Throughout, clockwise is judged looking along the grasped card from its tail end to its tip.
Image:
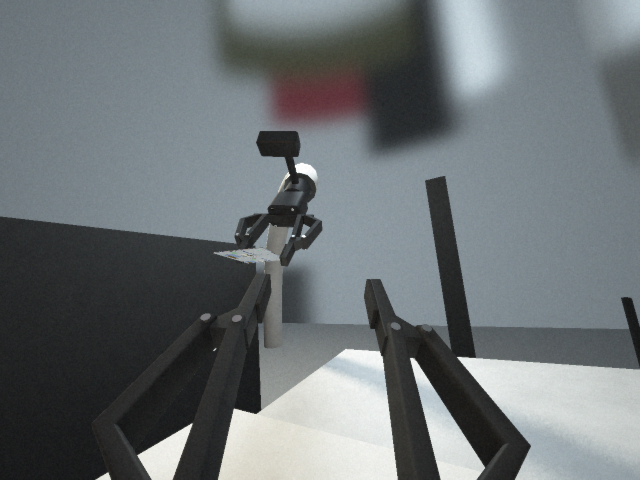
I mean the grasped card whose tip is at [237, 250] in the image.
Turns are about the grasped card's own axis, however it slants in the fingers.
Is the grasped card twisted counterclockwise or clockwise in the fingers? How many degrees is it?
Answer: Clockwise, 8 deg
